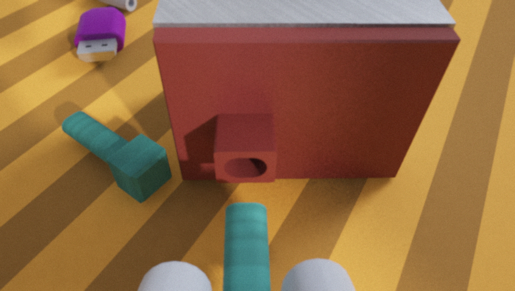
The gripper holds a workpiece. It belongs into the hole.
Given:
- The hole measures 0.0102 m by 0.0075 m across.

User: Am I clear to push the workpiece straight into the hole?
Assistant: Yes. It's lined up and straight, so push it straight in.

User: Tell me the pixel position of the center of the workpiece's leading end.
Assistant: (246, 210)

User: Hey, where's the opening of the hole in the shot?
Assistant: (245, 168)

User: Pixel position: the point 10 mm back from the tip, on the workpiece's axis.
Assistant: (246, 253)

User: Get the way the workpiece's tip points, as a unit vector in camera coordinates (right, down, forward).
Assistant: [-0.03, -0.74, 0.67]

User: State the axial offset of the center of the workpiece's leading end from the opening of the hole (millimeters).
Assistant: 11.5 mm

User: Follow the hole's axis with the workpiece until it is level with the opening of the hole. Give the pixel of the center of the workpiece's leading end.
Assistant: (245, 169)
